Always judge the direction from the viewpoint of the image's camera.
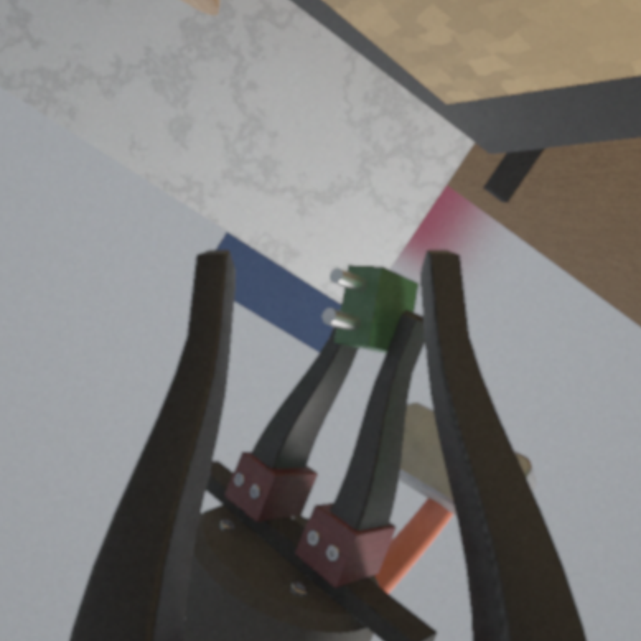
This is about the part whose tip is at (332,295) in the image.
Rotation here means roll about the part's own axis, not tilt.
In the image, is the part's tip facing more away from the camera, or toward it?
toward
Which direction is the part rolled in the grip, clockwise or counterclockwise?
counterclockwise
